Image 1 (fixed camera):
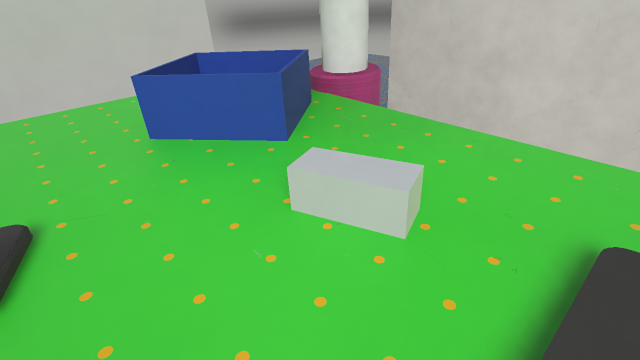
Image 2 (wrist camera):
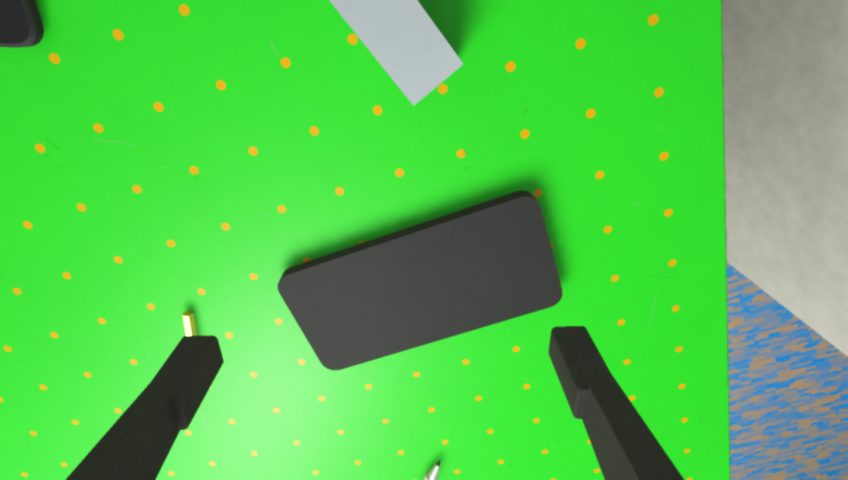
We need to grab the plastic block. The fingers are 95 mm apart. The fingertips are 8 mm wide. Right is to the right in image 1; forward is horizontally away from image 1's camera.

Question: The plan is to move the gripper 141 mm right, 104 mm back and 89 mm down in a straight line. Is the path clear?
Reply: Yes.
